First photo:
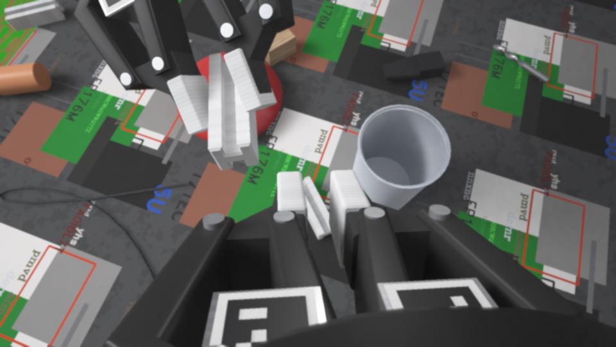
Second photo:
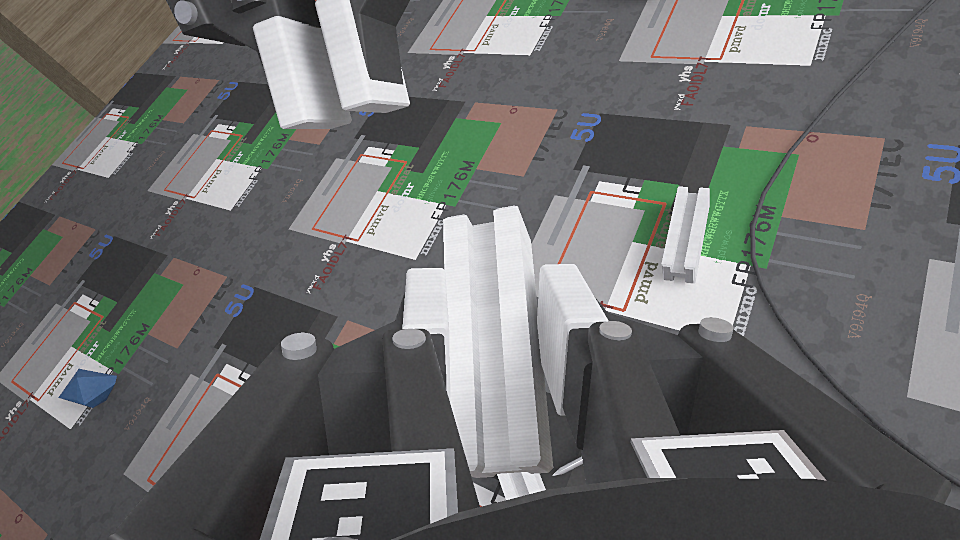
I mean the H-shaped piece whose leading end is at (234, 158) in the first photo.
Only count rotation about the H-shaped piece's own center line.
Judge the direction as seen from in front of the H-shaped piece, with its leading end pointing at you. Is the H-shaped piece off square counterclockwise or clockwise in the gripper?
Clockwise
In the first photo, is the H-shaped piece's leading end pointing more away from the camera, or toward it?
Toward
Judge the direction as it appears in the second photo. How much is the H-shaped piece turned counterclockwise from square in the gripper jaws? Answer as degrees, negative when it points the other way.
18
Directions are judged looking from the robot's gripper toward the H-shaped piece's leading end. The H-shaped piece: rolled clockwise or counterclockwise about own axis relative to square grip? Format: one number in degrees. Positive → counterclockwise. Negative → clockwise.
18
